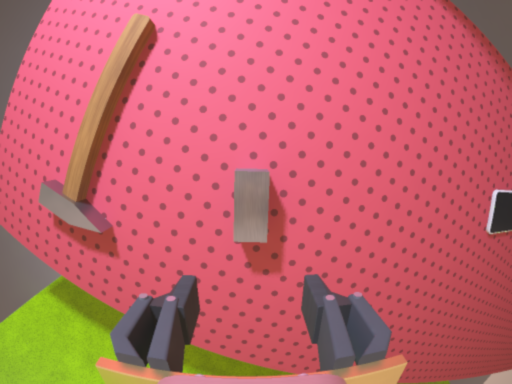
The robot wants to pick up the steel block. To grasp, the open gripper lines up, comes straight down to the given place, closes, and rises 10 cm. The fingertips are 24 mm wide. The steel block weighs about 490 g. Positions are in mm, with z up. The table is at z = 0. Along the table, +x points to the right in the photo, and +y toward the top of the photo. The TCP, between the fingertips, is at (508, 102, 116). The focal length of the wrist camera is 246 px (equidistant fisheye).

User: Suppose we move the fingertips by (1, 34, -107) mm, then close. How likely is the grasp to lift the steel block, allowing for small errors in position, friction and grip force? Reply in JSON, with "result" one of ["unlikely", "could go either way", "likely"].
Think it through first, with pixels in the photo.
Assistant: Open fingertips: (218, 202) and (283, 202)
Their height above the table: 9 mm
Way in: clear.
The fingers overlap it by 23 mm from their tips.
Width at the pads: 30 mm
Once gripped, the pads press on it head-on.
Weight: about 490 g
Center of mass: (251, 203), 0 mm horizontally from the middle of where it's gripped
The pads can hold that.
Answer: {"result": "likely"}
